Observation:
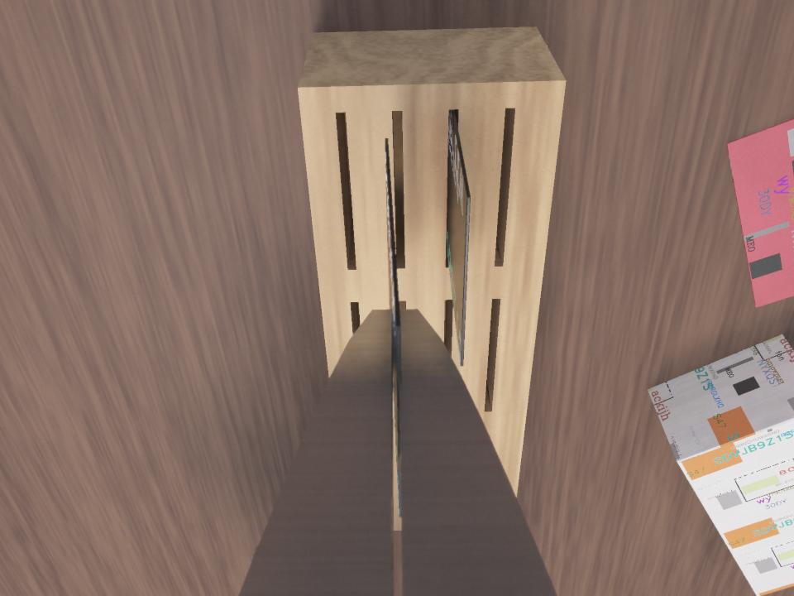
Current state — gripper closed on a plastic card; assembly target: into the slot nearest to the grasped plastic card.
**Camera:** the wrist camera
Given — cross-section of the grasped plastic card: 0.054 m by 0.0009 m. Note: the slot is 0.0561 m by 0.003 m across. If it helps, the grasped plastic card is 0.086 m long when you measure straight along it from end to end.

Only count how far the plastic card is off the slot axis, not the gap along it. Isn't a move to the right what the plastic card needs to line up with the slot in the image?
Yes
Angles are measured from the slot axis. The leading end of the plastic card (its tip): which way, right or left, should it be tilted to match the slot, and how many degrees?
Right, 2°
